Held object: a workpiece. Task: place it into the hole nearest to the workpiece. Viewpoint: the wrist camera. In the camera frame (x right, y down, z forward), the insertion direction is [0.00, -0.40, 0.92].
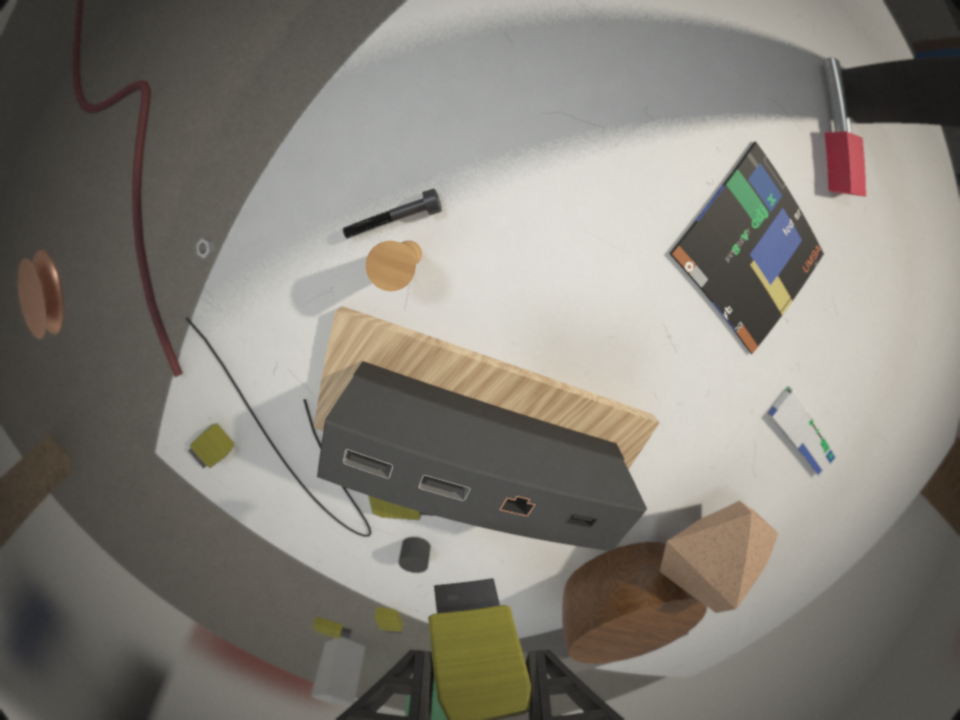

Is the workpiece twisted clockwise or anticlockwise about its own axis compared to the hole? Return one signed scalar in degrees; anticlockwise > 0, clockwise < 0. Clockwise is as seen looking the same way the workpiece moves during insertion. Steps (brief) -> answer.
Across its tip, its midline runs from (434,589) to (493,582)
Matched to the hole, that would run from (435,584) to (491,587)
So it's rolled about 21° anticlockwise
Answer: 21
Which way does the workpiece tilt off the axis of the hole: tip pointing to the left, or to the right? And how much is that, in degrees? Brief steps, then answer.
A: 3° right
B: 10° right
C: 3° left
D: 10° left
Tip at (464,586)
30 mm back along its center line: (480,677)
If it were straight, that would be at (461,677)
The difference has a component of 20.0 px to the right
At about 3.94 px/mm, that's 20.0 / 3.94 = 5.1 mm
Its tail end leans asin(5.1 / 30) = 10° that way, so its tip points to the left
Answer: D
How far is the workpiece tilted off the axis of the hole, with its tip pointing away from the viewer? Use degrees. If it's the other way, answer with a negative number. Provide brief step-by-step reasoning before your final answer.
If it were straight, the workpiece would be seen about 59° from end-on
It's seen about 62° from end-on
Its tail end leans 62 - 59 = 3° away from the viewer, so its tip points toward the viewer
Answer: -3
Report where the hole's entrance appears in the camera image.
(444,488)
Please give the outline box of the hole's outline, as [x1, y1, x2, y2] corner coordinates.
[418, 474, 470, 500]
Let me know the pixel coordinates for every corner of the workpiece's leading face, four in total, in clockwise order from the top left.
(433,584), (494,577), (493,587), (435,594)
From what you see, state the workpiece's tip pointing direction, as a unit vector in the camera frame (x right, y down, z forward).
[-0.16, -0.45, 0.88]
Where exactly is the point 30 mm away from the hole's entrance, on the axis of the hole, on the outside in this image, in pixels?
(437,548)
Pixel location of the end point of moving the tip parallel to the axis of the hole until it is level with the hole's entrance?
(467,488)
